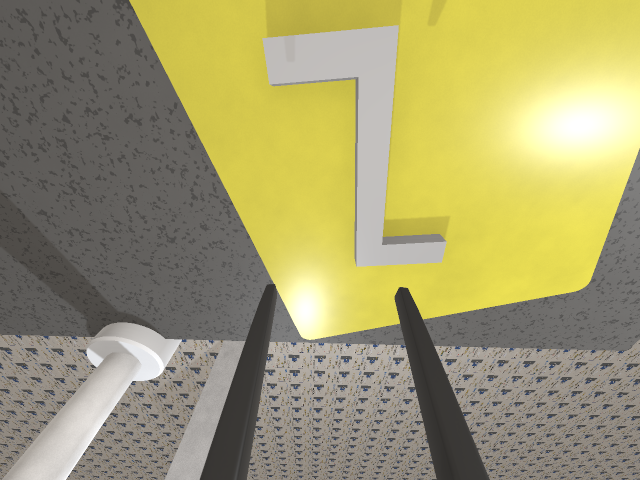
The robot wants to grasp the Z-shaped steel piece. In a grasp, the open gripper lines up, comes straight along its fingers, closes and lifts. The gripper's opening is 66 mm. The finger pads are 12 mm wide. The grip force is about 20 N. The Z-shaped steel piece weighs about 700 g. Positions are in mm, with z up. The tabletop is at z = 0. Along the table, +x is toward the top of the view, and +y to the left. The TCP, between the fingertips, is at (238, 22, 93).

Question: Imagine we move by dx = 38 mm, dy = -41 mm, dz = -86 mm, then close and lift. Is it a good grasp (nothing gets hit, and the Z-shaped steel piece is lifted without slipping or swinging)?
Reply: Yes
